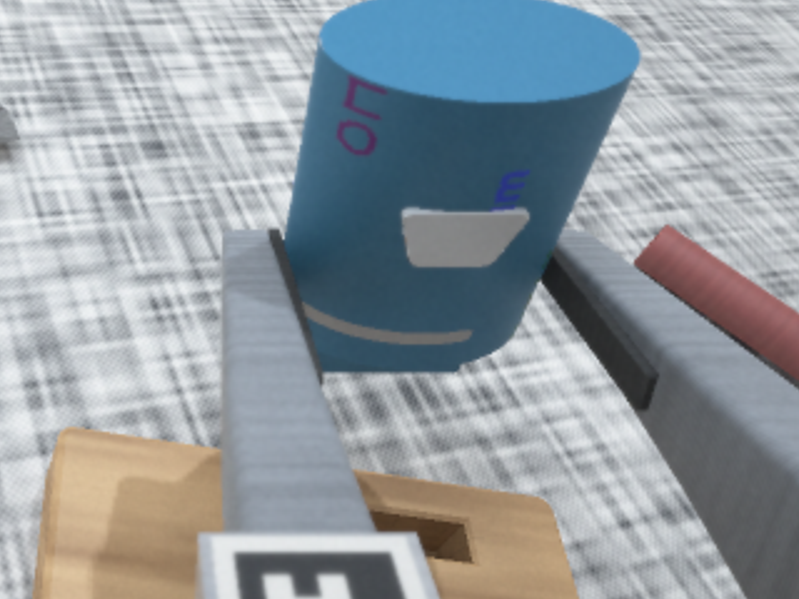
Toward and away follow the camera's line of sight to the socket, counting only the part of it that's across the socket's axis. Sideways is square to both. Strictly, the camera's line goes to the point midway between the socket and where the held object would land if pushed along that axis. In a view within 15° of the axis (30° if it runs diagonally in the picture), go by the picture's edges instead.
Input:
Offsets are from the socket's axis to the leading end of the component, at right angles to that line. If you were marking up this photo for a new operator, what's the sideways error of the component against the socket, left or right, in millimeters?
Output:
Left, 20.2 mm
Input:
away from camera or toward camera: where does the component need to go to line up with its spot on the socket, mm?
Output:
toward camera, 2.5 mm
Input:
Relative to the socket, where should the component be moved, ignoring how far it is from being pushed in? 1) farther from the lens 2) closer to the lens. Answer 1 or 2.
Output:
2
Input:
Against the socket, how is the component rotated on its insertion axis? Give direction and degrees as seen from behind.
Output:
Anticlockwise 3°
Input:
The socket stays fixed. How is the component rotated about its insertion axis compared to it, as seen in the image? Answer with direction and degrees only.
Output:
counterclockwise 3 degrees
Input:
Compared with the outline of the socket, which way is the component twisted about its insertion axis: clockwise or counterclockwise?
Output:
It's twisted counterclockwise.
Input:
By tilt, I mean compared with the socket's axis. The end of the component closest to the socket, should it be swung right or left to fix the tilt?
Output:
It should be swung left.
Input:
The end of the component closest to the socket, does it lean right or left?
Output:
It leans right.
